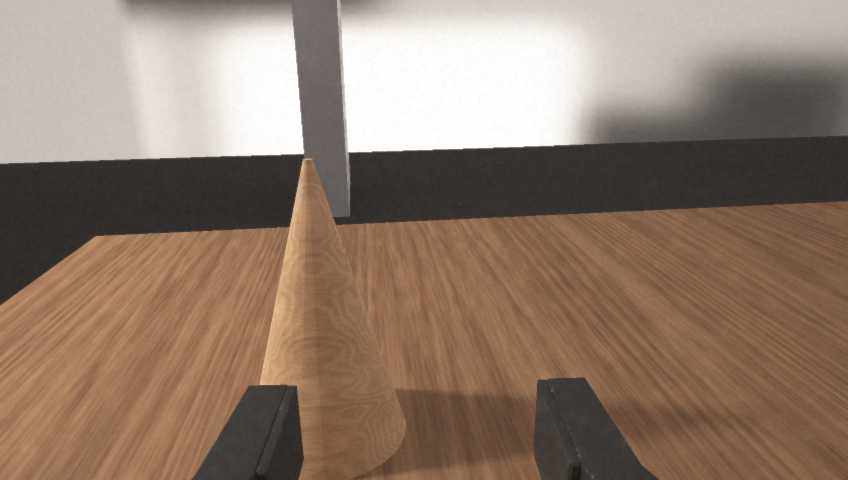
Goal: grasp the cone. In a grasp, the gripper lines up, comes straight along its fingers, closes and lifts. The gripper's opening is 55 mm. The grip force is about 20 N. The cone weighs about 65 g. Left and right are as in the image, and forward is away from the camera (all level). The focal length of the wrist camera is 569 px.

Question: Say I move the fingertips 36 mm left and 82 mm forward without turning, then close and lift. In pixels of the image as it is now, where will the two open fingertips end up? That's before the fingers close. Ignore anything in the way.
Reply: (248, 285) and (396, 282)

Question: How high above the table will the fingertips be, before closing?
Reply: 59 mm

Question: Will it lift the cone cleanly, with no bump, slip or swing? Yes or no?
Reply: Yes
